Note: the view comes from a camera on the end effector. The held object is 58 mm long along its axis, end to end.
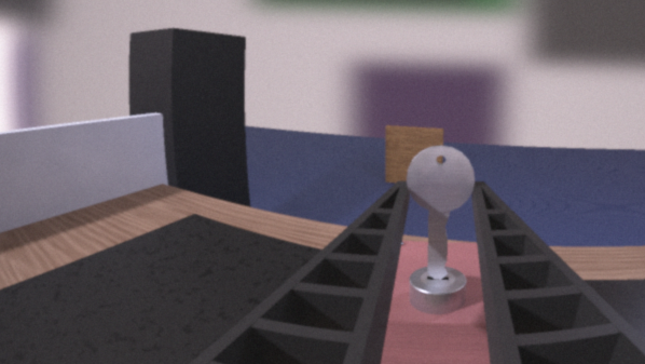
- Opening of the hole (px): [437, 278]
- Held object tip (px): [437, 278]
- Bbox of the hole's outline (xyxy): [427, 276, 448, 280]
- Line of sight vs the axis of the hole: 59°
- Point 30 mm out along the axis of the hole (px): [439, 215]

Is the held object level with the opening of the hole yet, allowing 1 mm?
Yes
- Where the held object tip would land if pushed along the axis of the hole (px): [437, 278]

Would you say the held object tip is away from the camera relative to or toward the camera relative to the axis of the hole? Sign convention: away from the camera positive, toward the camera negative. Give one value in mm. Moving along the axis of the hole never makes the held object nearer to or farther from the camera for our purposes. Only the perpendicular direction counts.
0

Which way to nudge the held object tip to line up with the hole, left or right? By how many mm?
0 mm

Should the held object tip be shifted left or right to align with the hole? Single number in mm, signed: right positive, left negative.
0
